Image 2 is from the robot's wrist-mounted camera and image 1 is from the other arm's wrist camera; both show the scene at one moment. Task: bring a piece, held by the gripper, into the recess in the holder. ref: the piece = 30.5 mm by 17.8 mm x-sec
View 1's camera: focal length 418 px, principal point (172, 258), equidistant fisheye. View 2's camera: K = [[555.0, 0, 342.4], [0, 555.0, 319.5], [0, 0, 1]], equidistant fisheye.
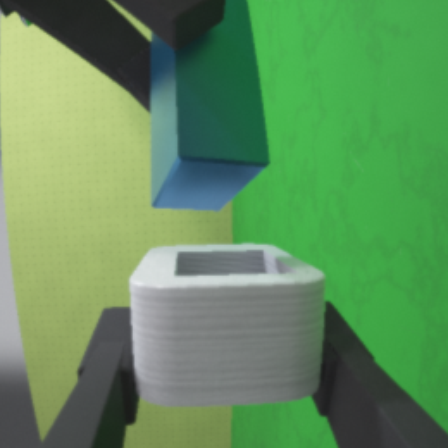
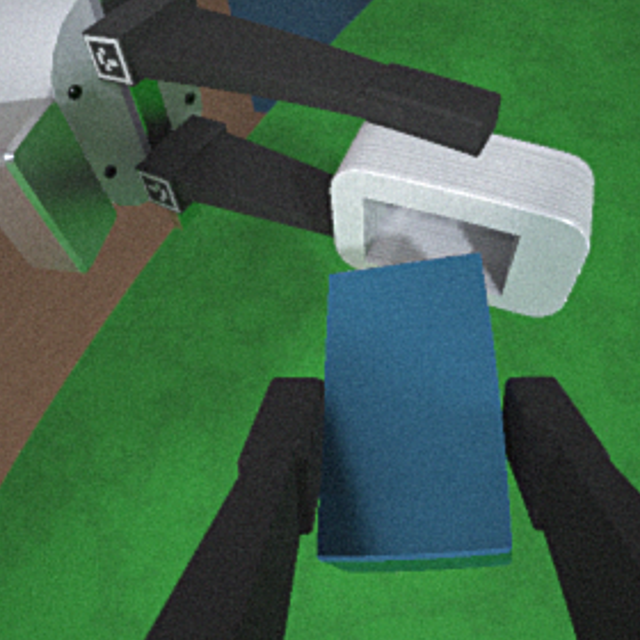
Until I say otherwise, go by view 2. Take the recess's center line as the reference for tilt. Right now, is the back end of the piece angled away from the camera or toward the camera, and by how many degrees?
Toward the camera, 3 degrees
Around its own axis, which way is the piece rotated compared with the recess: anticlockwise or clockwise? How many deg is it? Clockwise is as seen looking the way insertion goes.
anticlockwise, 14°
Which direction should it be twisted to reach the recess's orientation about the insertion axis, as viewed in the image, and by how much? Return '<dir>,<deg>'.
clockwise,14
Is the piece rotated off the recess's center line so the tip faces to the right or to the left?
left
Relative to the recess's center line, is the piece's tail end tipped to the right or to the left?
right
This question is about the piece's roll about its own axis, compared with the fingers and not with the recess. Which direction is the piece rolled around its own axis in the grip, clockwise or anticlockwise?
anticlockwise
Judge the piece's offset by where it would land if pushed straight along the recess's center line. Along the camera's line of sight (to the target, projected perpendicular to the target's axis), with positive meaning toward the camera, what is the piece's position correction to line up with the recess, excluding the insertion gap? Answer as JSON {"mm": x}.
{"mm": -5}
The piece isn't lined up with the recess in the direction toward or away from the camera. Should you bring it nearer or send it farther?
Farther
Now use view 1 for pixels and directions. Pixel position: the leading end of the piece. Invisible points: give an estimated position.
(203, 190)
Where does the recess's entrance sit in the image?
(227, 260)
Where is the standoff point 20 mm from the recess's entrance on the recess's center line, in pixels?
(225, 170)
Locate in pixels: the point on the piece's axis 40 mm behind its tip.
(195, 43)
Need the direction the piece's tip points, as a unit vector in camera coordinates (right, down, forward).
[0.02, 0.98, -0.18]
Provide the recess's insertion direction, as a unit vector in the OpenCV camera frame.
[0.03, 0.99, 0.14]
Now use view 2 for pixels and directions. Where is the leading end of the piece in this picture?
(411, 286)
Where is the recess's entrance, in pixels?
(436, 249)
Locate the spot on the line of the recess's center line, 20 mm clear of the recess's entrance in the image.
(413, 318)
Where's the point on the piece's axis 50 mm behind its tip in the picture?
(420, 527)
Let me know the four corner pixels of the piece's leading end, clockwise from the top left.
(334, 273), (476, 252), (483, 298), (355, 315)
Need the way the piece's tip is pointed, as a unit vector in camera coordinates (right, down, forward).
[0.03, -0.84, 0.54]
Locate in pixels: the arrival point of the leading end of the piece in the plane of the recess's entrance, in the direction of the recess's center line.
(430, 232)
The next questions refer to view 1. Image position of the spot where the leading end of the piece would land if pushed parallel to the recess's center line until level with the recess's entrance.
(205, 262)
